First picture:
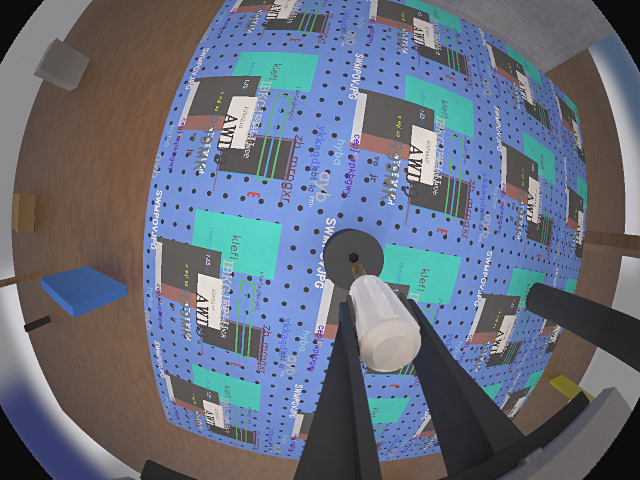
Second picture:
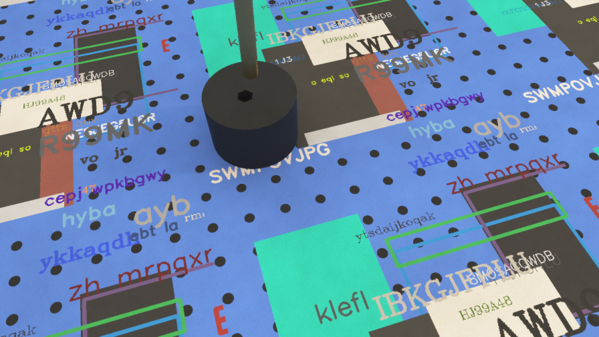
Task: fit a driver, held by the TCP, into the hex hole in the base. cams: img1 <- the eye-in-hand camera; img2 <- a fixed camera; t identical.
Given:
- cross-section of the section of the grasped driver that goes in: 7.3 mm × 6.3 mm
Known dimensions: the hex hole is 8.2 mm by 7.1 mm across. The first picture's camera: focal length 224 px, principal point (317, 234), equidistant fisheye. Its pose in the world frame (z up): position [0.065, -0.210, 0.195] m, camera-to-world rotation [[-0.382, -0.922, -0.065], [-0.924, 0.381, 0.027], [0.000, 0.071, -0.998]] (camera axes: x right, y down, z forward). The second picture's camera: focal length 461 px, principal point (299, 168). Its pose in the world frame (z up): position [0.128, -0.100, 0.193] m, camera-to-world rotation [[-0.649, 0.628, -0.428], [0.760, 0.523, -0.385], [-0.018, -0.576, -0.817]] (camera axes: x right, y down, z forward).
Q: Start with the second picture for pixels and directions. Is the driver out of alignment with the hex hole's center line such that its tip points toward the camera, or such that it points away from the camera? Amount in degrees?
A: Away, 4°
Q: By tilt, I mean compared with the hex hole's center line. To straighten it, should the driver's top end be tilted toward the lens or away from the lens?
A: Away from the lens, 4 degrees.
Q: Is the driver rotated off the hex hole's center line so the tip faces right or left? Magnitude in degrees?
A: Left, 1°
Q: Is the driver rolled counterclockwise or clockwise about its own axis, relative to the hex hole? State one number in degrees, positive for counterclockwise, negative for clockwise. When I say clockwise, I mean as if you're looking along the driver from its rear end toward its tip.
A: -2
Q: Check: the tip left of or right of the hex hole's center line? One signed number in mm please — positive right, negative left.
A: 4
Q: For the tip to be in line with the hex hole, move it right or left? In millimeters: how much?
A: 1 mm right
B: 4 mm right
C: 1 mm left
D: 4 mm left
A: D
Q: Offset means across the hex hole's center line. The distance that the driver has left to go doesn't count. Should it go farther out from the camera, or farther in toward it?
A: Farther in toward the camera, 2 mm.
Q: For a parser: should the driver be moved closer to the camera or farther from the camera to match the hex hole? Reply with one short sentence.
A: It should be moved closer to the camera.
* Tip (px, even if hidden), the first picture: (356, 267)
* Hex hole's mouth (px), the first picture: (353, 257)
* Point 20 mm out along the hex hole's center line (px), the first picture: (358, 263)
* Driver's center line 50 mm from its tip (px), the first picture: (366, 289)
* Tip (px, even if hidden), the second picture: (250, 74)
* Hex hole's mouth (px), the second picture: (244, 96)
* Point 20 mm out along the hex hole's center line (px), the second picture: (239, 64)
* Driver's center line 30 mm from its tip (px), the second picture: (245, 23)
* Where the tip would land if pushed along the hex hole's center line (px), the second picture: (253, 92)
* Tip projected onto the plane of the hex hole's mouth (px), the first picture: (354, 263)
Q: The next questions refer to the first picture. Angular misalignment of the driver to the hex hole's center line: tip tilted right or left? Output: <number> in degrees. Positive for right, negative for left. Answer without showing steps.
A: 4
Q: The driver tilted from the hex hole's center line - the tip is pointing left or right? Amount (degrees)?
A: Right, 4°
